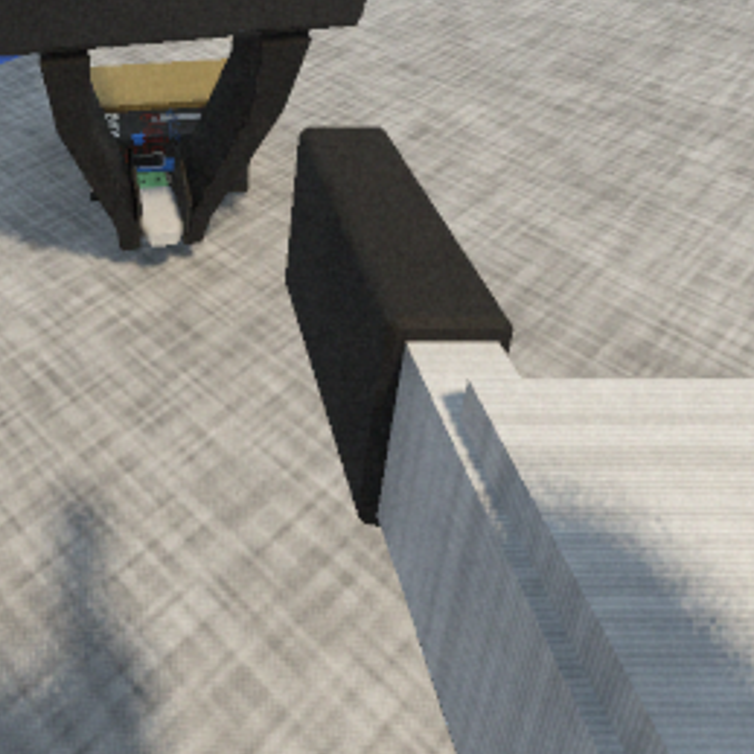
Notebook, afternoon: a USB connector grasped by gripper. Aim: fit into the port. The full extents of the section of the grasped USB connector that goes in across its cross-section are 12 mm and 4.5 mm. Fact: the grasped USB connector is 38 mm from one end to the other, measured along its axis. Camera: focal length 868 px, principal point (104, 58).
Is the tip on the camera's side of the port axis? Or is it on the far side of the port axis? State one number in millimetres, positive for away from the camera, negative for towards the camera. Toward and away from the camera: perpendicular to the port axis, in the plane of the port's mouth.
1
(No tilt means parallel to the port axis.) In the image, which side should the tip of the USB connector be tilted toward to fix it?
Right
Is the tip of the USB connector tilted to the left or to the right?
The tip is tilted to the left.
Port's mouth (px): (146, 160)
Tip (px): (148, 177)
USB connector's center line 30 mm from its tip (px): (161, 225)
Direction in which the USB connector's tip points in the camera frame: [-0.10, -0.43, 0.90]
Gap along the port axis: 9 mm
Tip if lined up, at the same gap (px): (148, 174)
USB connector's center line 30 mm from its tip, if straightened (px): (155, 226)
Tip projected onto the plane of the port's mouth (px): (146, 163)
